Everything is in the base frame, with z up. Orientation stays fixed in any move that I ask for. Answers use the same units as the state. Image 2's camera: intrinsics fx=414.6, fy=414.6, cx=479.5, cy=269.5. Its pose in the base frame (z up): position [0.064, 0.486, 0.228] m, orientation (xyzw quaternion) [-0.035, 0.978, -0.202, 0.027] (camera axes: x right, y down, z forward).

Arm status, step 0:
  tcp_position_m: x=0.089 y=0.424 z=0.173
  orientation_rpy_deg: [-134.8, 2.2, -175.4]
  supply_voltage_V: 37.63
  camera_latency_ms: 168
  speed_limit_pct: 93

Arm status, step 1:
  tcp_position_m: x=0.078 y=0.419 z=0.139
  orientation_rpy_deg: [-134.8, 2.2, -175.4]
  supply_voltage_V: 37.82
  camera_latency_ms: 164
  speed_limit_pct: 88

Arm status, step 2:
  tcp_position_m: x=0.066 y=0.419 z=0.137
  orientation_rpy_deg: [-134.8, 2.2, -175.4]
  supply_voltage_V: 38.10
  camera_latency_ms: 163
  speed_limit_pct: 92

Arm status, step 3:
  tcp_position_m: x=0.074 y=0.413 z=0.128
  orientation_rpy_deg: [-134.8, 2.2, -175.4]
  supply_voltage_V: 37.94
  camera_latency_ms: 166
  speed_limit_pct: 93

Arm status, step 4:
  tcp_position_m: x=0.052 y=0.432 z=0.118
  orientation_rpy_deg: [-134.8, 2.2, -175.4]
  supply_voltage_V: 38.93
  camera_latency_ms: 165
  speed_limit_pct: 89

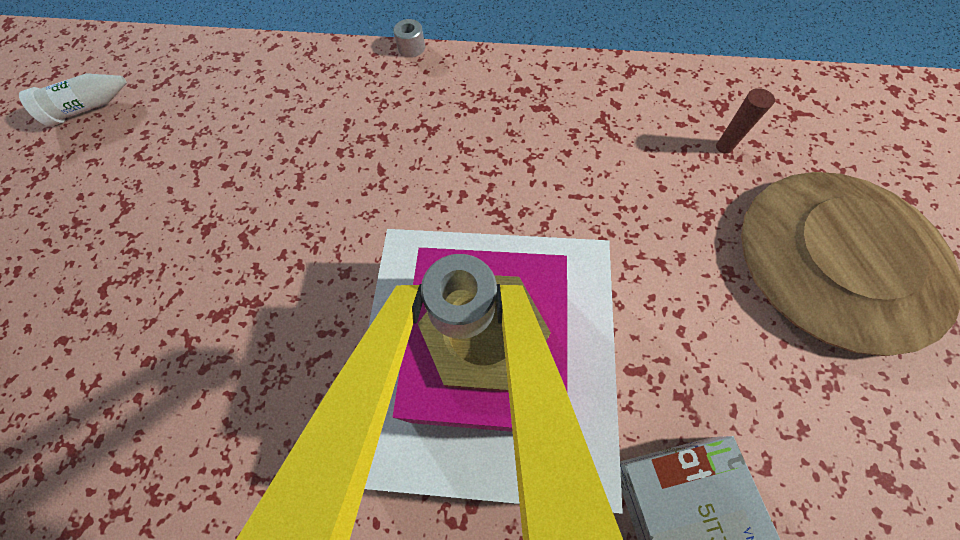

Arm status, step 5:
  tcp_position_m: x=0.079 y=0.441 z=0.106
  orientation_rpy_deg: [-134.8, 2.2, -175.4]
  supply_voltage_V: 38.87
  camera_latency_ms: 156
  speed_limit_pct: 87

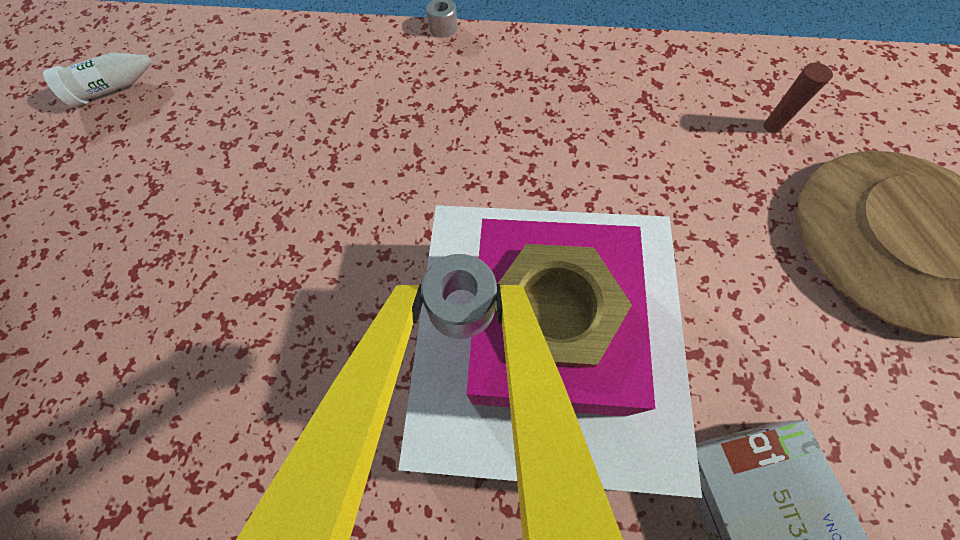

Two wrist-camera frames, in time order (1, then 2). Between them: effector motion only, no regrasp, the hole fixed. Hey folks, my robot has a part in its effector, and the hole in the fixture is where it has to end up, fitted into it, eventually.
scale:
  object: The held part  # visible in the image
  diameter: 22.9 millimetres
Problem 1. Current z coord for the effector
0.106
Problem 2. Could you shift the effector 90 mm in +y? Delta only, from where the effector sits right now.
x=0.000 y=0.090 z=0.000
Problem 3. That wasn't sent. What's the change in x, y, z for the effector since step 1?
x=0.001 y=0.022 z=-0.033
